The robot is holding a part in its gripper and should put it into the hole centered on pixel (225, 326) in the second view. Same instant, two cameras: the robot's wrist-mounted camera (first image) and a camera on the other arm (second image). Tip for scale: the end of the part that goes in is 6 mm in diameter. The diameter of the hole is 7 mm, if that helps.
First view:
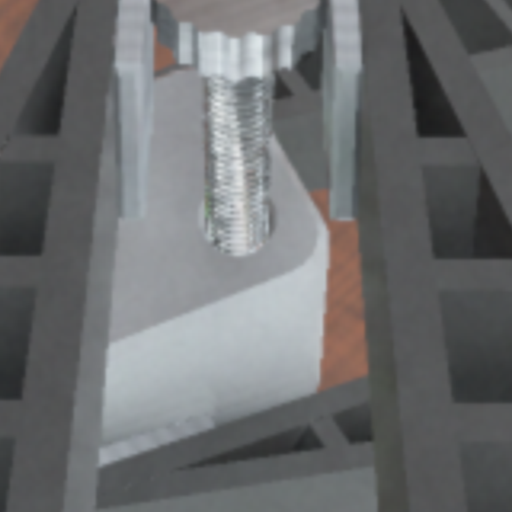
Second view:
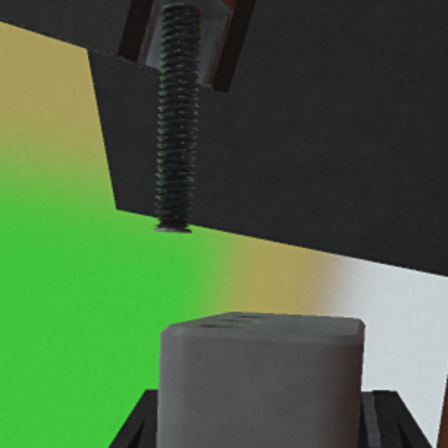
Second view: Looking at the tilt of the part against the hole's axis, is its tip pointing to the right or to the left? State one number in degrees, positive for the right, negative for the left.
-1
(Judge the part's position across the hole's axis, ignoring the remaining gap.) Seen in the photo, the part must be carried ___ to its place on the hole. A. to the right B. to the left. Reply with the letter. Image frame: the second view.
A
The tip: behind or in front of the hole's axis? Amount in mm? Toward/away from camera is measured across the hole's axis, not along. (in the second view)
Behind, 6 mm
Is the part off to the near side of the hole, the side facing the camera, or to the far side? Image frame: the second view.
far
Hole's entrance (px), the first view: (237, 217)
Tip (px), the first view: (236, 230)
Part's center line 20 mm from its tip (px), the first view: (237, 99)
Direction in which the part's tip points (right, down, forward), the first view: [0.01, 0.63, 0.77]
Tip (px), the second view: (173, 232)
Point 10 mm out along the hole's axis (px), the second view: (228, 257)
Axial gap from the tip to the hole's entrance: 14 mm
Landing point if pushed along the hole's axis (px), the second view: (170, 322)
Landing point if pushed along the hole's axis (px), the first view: (236, 305)
